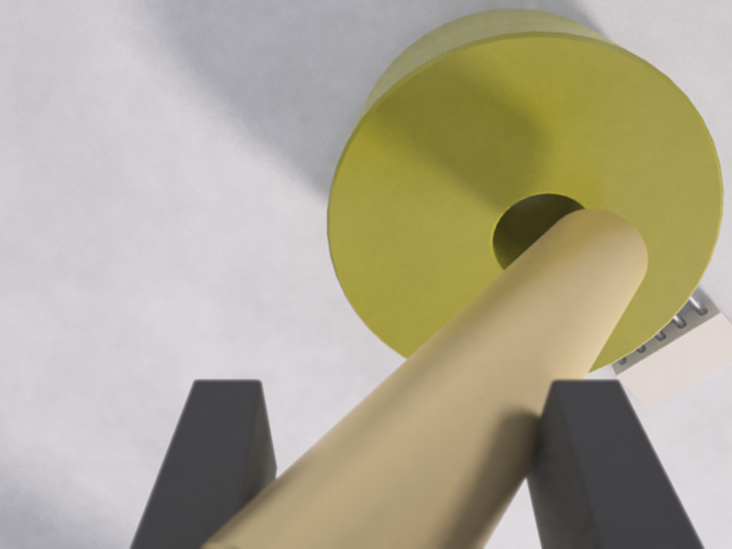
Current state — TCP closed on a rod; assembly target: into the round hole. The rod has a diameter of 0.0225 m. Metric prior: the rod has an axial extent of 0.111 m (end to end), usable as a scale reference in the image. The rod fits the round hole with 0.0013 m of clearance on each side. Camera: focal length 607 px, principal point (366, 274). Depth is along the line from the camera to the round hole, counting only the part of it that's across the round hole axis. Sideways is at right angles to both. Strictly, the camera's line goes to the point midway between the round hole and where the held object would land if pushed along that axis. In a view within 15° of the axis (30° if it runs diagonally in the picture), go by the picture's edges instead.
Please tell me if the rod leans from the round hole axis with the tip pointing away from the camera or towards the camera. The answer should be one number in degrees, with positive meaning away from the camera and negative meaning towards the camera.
16
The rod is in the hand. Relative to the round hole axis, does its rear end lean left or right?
Left
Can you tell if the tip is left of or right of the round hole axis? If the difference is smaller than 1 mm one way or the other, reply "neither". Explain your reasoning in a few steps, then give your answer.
Tip at (596, 254), round hole at (543, 241)
Gap along the axis ≈ 12.2 mm
Pushed straight in, it lands at (585, 231)
Its miss has a component of 41.8 px right
Scale that way ≈ 4.26 px/mm
Offset = 41.8 / 4.26 = 9.8 mm
=> Right
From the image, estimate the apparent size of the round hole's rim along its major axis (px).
105
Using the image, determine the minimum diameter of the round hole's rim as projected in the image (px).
89
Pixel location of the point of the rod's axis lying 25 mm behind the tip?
(561, 296)
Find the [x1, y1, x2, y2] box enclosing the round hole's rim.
[492, 194, 596, 285]
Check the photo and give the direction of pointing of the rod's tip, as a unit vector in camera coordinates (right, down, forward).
[0.56, -0.36, 0.75]
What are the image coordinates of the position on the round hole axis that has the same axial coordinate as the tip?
(551, 264)
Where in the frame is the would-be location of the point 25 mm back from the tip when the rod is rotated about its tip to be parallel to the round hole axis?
(625, 312)
